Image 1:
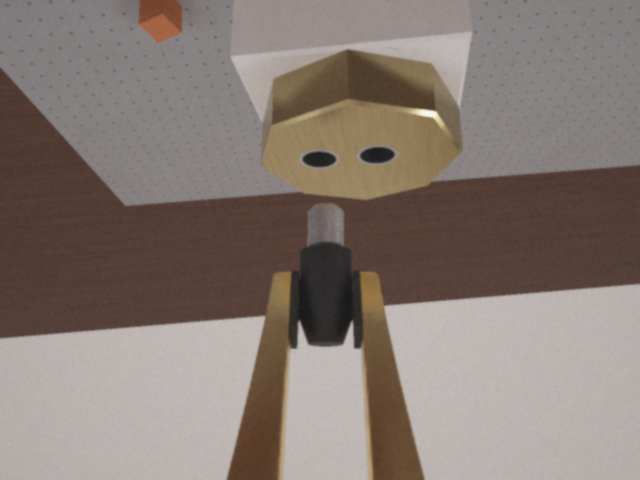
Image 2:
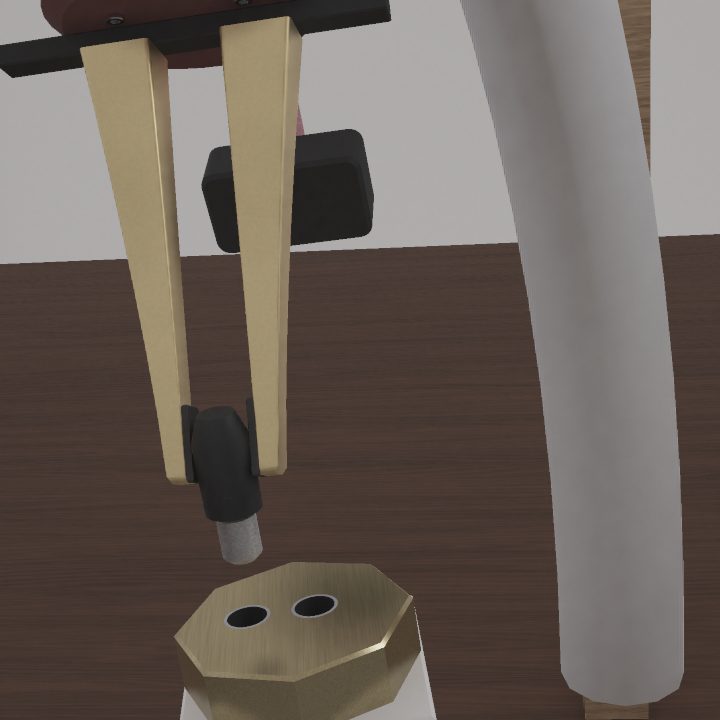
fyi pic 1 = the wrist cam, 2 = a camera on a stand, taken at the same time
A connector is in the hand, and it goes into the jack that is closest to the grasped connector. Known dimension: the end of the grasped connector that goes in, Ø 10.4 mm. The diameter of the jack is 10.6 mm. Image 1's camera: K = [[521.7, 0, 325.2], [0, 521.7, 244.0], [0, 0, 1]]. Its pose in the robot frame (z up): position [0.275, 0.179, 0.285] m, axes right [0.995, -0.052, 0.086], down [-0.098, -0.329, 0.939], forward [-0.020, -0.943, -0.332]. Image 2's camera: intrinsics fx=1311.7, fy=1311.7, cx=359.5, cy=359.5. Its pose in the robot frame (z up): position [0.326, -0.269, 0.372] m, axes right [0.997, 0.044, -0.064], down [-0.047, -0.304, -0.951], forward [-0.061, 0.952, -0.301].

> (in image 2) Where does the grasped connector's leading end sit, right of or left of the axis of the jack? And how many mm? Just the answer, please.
2 mm right

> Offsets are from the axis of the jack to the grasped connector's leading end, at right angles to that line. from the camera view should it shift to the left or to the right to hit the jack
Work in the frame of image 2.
to the left
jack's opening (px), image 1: (319, 159)
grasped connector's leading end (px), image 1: (325, 207)
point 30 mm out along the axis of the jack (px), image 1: (318, 251)
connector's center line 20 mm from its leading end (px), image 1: (325, 272)
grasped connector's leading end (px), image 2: (243, 558)
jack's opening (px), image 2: (247, 617)
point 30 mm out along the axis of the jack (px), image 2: (226, 513)
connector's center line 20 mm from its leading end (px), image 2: (229, 487)
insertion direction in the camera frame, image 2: [0.15, 0.94, 0.30]
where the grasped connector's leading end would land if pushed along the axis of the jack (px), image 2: (255, 614)
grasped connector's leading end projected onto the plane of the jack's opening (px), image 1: (325, 157)

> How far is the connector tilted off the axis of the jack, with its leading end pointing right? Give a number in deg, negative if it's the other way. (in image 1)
0

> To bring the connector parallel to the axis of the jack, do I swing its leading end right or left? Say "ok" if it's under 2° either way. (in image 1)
ok
